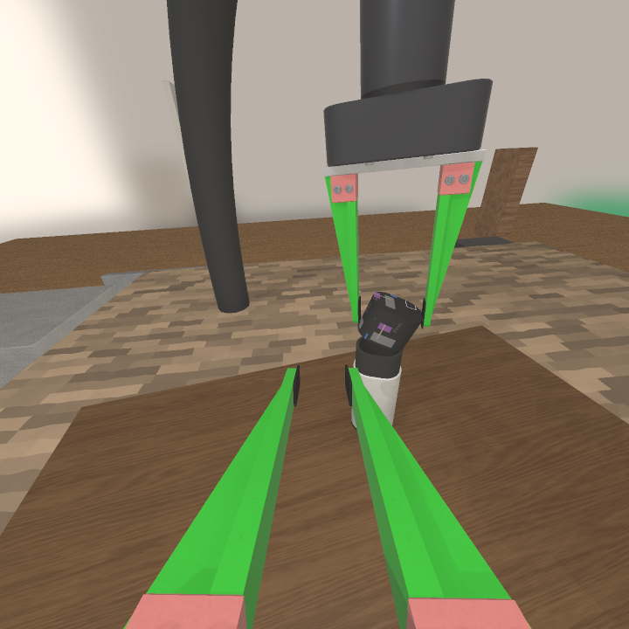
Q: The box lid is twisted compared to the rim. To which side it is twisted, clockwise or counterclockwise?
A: Counterclockwise
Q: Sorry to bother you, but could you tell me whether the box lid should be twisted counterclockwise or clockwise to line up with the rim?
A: Clockwise
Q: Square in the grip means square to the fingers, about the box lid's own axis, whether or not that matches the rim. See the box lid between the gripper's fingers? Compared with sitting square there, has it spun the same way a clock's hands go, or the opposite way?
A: It has spun the opposite way to a clock's hands, by 5°.
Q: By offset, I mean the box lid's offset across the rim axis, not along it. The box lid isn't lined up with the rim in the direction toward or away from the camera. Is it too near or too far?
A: Too far
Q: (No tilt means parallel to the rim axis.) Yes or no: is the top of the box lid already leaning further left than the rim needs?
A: no
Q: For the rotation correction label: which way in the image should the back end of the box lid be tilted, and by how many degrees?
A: Left, 21°
